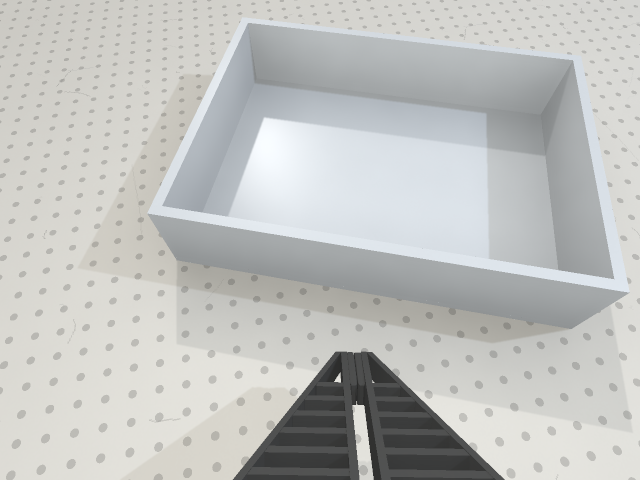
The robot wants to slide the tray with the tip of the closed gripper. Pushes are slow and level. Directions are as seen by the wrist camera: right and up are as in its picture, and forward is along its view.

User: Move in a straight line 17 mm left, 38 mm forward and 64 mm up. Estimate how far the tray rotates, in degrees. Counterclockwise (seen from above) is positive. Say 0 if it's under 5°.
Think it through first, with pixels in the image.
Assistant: The push goes from (353, 361) to (303, 176).
In the image, it goes mostly up.
The center of mass is at (384, 163). Projected to the push's height, it's at (389, 141).
The push's line passes left of the center of mass.
Pushing up, left of the center of mass, turns it clockwise.
Answer: -18
